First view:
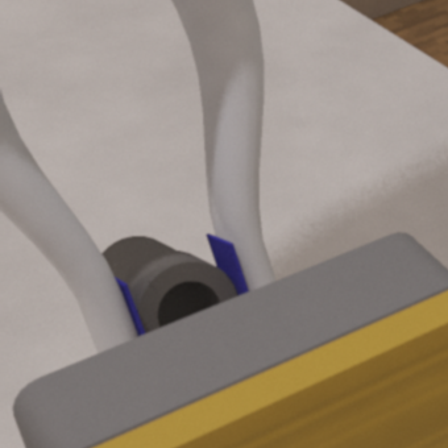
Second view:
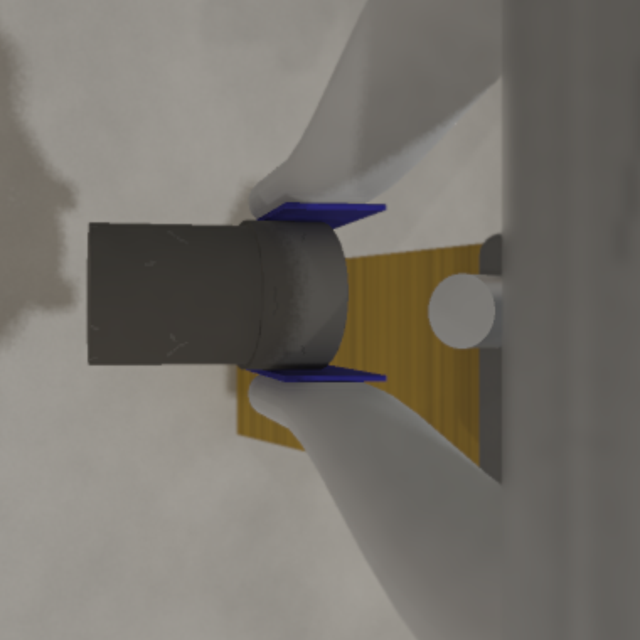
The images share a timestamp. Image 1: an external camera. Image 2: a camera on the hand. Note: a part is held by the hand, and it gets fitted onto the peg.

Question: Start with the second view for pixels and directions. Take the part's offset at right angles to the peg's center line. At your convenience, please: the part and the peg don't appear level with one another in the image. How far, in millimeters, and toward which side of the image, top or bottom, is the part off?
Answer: Toward the top, 1.9 mm
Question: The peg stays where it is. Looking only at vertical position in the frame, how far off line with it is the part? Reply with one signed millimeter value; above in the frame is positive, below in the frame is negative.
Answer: +1.9 mm
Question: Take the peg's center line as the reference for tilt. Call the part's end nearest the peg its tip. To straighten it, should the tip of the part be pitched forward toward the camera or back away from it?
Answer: The tip should be pitched back away from the camera.
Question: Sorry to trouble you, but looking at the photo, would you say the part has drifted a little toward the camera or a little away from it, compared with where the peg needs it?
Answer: toward
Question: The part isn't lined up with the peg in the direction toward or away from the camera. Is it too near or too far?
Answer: Too near
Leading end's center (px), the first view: [189, 313]
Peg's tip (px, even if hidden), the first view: [259, 417]
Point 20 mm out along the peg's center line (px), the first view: [206, 352]
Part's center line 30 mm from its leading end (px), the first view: [138, 280]
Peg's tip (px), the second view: [460, 311]
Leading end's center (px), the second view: [319, 295]
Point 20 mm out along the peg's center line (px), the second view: [368, 310]
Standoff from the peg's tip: 30.3 mm
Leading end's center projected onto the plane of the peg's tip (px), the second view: [465, 299]
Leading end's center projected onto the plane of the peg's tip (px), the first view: [268, 409]
